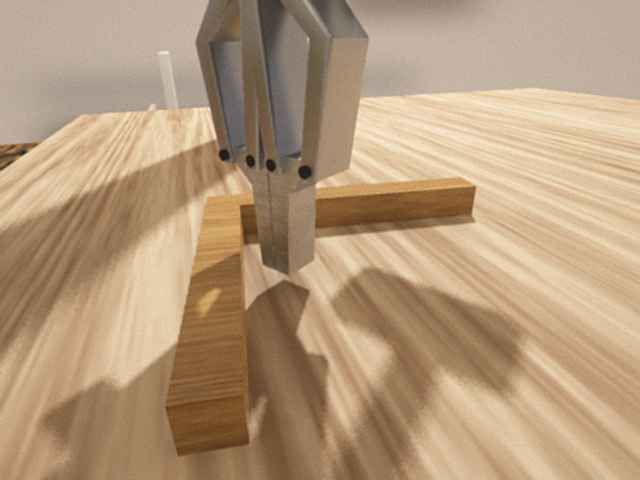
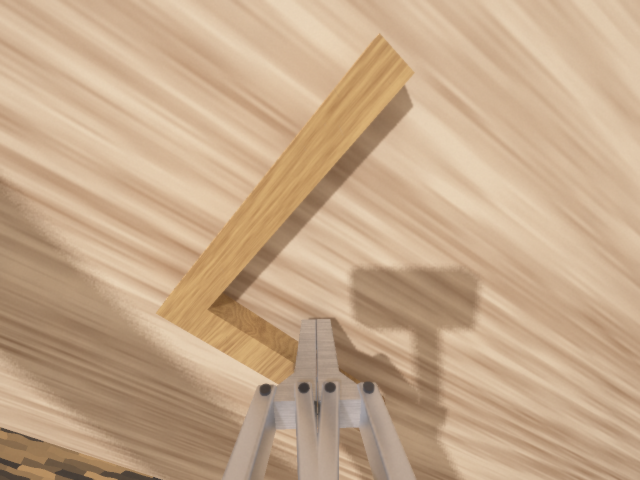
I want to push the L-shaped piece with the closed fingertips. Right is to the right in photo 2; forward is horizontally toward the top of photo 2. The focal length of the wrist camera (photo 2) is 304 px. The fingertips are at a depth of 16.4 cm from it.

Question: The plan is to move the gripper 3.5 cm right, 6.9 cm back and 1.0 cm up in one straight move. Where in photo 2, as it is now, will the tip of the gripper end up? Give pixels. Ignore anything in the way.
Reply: (375, 432)

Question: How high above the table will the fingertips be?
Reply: 2.0 cm

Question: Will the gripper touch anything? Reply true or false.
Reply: true
